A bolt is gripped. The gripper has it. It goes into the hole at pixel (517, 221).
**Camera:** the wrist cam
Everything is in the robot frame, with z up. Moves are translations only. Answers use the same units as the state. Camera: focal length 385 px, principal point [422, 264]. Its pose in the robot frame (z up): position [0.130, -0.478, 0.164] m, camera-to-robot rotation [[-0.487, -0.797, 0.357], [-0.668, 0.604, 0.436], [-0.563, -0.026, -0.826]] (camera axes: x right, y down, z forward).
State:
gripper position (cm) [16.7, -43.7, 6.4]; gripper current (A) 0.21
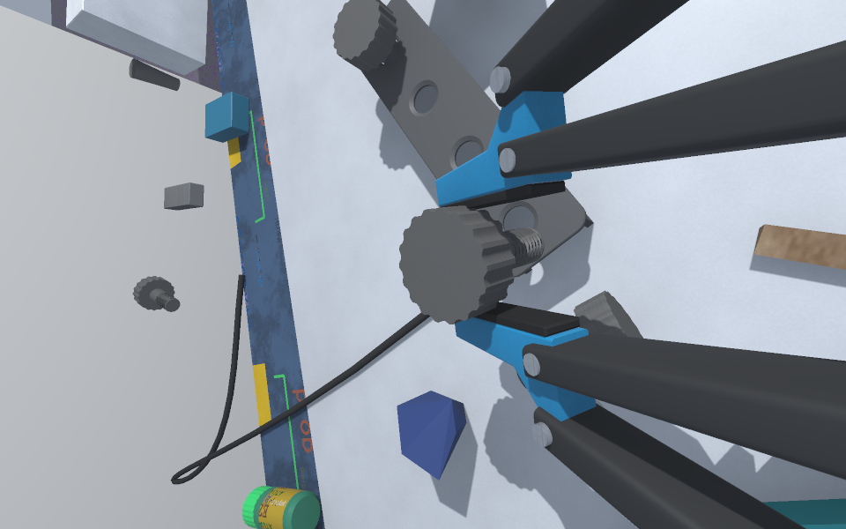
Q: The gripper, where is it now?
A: [16.7, -43.7, 6.4]
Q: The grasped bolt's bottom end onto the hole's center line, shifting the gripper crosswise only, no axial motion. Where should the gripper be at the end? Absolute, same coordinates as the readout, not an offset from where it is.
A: [18.2, -43.4, 6.4]
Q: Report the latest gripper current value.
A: 0.21 A
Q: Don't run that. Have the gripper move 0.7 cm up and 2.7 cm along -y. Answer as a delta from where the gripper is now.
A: [0.0, -2.7, 0.7]
